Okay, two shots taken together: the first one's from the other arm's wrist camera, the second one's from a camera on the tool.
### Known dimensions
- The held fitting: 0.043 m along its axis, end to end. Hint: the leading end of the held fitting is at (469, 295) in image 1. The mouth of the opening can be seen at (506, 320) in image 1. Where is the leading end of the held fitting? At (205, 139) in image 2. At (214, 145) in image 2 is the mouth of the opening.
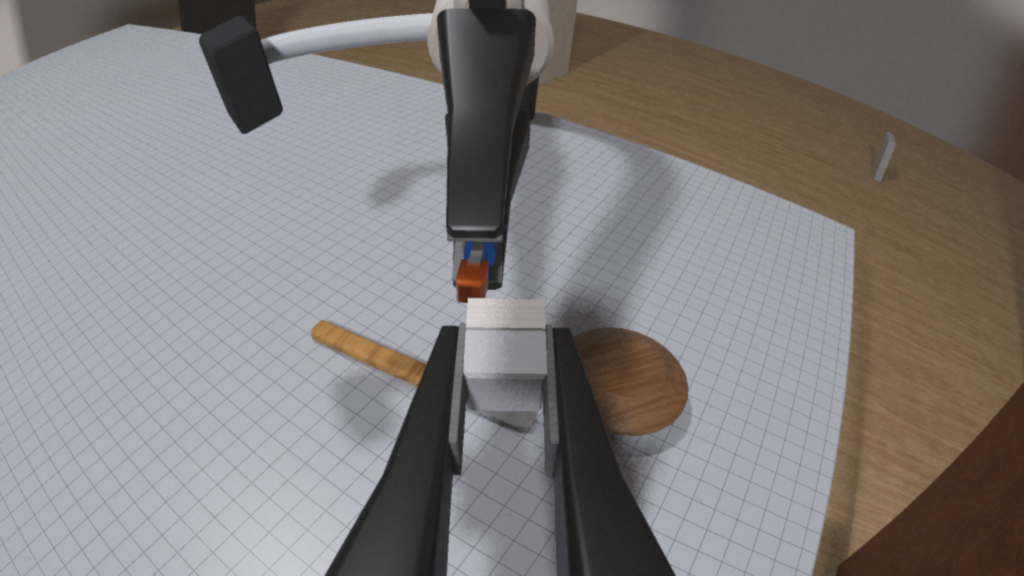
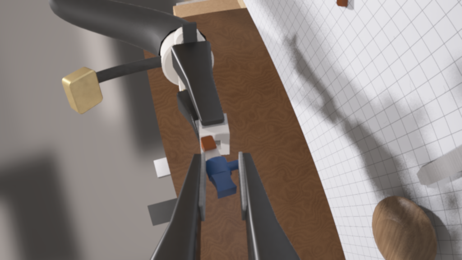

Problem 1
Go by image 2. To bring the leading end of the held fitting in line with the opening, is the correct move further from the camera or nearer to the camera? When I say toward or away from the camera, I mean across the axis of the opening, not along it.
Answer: further
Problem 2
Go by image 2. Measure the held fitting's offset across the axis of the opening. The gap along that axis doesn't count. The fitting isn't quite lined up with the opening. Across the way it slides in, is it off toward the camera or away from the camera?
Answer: toward
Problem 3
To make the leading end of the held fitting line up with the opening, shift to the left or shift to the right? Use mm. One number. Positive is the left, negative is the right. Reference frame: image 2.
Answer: -6
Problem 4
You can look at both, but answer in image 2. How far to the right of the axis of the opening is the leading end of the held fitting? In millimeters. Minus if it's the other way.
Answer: -6
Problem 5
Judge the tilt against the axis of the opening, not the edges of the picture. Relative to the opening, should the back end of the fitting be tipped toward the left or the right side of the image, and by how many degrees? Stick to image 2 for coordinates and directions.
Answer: Toward the left side, 13 degrees
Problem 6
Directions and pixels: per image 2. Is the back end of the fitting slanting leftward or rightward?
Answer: It slants rightward.
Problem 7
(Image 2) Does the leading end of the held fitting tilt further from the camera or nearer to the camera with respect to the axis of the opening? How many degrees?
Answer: 6 degrees nearer
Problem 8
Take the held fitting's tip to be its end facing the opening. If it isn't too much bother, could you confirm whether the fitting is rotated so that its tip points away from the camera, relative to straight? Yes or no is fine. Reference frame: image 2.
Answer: No
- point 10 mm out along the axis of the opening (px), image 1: (506, 292)
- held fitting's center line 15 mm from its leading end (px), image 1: (476, 264)
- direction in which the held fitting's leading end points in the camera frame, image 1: [-0.10, 0.62, -0.78]
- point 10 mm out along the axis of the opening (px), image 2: (215, 155)
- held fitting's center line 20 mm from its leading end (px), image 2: (214, 162)
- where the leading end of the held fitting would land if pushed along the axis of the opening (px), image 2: (205, 134)
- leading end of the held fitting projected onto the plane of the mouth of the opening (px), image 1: (468, 307)
